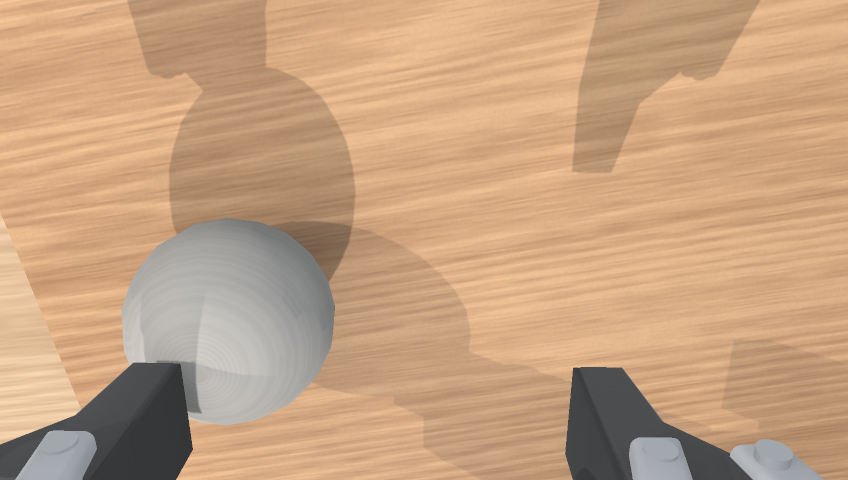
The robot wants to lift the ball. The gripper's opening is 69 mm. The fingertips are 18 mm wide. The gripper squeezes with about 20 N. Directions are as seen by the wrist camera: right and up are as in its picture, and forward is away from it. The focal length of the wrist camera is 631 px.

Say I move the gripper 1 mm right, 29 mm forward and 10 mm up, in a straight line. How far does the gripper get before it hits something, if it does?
About 3 mm
